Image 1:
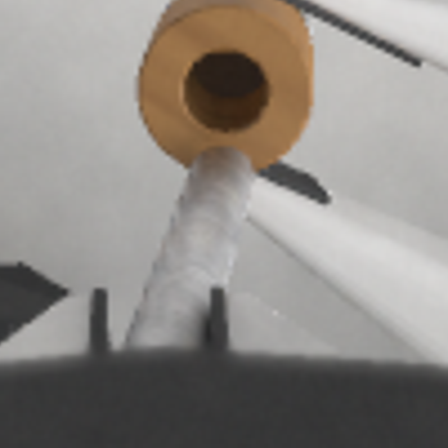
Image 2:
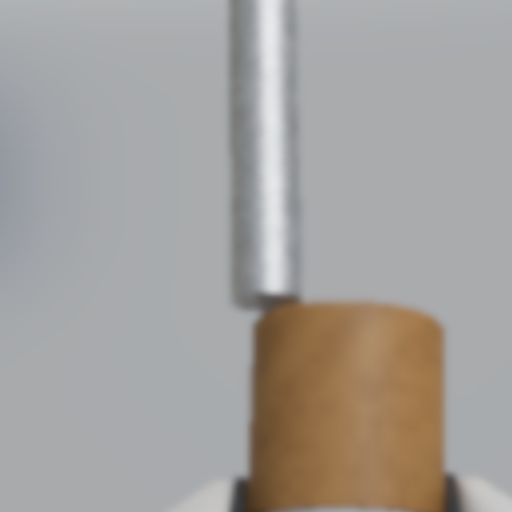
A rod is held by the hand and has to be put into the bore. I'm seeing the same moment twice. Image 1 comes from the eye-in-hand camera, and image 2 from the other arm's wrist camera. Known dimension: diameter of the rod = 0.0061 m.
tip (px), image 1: [222, 176]
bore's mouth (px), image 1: [224, 91]
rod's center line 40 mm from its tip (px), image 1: [177, 312]
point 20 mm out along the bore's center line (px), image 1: [215, 138]
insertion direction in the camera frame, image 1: [0.10, -0.17, 0.98]
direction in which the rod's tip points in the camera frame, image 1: [0.14, -0.19, 0.97]
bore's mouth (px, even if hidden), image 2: [348, 324]
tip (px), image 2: [266, 302]
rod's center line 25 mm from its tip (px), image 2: [262, 32]
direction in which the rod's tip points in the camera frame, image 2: [0.03, 0.94, -0.34]
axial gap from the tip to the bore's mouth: 1 mm
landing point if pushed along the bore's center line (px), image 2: [266, 311]
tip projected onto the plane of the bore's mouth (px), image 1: [222, 174]
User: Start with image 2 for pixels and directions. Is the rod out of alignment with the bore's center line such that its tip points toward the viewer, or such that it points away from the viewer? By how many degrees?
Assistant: toward, 1.5°
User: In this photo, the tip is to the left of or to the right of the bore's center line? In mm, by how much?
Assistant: left, 7 mm
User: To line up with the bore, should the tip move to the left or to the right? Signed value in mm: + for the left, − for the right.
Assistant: -7
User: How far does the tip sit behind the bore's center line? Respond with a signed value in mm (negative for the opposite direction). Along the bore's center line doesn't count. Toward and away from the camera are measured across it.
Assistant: -4
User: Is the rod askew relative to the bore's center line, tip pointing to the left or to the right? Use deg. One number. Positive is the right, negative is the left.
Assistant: 2.6
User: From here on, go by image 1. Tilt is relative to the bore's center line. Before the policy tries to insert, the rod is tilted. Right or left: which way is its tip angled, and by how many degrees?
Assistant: Right, 2.5 degrees
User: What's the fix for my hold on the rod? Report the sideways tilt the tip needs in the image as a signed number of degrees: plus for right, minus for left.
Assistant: -2.5°
